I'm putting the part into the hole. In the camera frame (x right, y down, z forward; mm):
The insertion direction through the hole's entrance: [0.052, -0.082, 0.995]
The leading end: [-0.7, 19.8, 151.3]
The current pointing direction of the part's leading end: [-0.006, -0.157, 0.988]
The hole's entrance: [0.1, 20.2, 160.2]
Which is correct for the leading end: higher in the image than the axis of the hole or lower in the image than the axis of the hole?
higher
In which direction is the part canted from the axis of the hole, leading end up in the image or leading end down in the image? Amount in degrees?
up, 4.3°
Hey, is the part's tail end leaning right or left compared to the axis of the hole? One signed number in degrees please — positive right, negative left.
3.3
